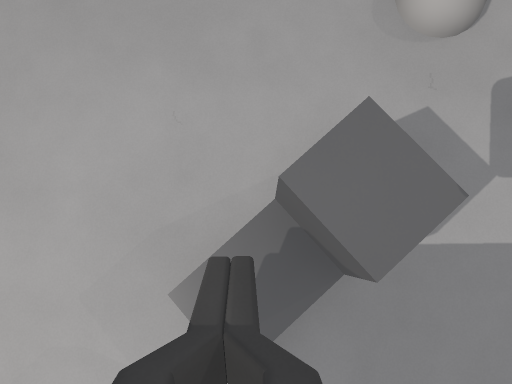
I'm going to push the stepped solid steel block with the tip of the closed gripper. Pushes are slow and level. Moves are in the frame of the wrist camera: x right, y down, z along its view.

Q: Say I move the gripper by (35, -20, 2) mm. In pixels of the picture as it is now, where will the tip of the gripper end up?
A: (347, 218)

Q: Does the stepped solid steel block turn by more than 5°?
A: No.

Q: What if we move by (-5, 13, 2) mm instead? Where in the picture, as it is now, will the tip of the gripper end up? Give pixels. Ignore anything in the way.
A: (216, 326)

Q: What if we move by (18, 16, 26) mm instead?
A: (284, 310)
